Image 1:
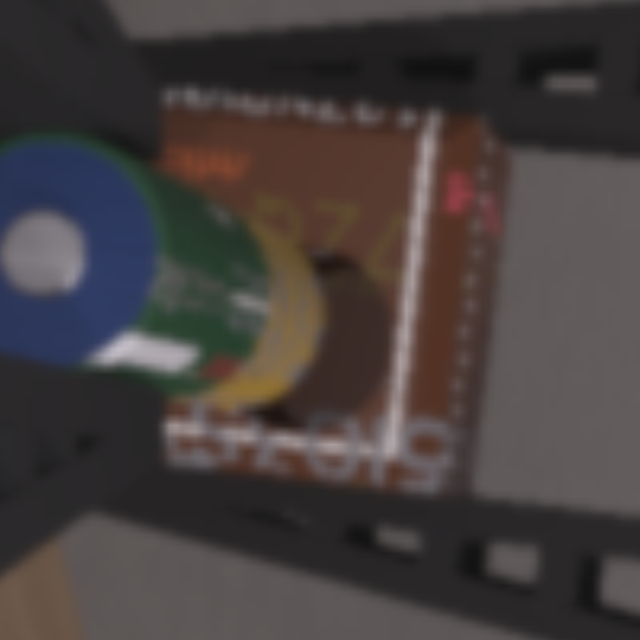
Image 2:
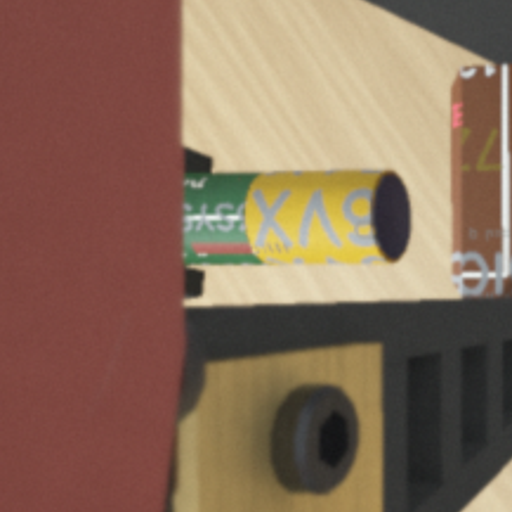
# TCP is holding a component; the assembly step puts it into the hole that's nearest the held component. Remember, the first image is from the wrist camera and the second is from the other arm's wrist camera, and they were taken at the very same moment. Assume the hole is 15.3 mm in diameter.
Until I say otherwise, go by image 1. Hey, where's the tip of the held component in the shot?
(232, 314)
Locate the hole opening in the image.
(300, 338)
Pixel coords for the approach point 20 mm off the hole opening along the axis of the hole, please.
(250, 322)
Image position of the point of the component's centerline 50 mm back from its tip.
(47, 254)
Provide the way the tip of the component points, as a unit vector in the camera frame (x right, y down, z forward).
[0.20, -0.01, 0.98]
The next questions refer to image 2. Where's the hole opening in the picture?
(476, 218)
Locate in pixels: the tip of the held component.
(394, 216)
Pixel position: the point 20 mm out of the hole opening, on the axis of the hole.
(347, 220)
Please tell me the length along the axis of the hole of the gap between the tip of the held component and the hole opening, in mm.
13.9 mm
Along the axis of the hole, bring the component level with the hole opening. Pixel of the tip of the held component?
(482, 215)
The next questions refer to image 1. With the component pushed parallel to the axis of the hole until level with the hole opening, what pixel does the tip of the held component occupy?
(268, 326)
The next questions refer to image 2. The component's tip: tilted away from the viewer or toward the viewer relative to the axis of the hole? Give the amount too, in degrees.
0°
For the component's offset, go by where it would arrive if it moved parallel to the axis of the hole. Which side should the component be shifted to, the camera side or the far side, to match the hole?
The camera side, 2.8 mm.
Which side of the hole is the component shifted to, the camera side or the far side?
The far side, 2.8 mm.
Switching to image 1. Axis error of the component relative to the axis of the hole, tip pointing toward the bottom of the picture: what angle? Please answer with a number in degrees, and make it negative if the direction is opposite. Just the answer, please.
0
